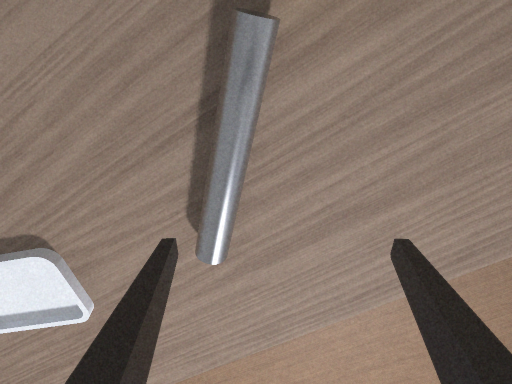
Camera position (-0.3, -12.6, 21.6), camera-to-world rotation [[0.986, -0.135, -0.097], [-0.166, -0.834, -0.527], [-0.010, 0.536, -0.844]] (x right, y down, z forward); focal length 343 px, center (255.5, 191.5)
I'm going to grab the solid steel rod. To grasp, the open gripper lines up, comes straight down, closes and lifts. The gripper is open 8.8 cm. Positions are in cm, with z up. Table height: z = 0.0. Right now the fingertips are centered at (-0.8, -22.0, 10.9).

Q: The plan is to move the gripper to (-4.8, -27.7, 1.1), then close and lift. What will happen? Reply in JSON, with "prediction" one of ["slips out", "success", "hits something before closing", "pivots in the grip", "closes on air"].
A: {"prediction": "pivots in the grip"}

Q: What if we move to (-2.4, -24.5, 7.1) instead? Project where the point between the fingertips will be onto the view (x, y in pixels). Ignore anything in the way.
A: (255, 237)

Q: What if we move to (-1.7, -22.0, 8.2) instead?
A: (261, 210)

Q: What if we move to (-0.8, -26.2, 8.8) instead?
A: (291, 278)

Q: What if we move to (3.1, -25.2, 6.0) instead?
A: (354, 221)
